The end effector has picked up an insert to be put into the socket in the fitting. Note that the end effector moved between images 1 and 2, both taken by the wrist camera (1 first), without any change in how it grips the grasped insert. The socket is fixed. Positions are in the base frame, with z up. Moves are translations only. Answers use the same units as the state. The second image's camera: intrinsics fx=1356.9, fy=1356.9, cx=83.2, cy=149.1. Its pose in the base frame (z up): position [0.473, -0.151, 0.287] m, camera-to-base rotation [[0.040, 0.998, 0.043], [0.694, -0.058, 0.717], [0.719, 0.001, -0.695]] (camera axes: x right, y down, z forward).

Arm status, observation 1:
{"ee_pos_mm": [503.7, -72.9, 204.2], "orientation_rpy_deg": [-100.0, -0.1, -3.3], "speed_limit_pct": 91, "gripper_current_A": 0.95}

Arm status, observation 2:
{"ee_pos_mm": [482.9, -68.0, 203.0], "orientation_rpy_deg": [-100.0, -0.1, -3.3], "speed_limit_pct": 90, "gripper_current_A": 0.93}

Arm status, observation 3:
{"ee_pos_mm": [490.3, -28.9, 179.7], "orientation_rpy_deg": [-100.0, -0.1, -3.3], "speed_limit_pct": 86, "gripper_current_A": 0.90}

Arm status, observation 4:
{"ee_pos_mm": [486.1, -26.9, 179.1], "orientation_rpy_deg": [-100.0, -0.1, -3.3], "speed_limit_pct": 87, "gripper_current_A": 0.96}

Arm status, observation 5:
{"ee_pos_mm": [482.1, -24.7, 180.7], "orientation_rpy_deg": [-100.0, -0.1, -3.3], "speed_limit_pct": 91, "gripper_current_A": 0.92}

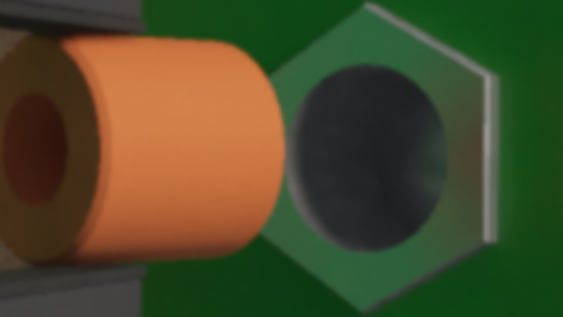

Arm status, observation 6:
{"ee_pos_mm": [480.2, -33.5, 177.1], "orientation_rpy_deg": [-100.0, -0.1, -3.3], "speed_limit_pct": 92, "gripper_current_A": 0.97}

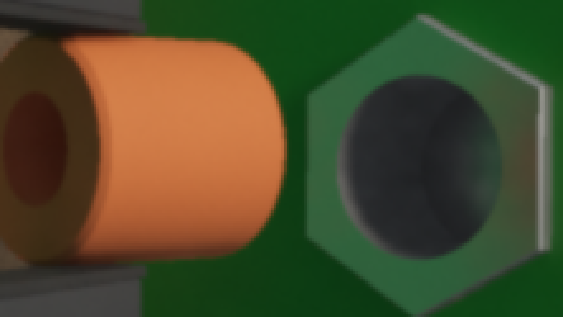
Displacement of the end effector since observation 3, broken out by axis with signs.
[-10.1, -4.6, -2.6]
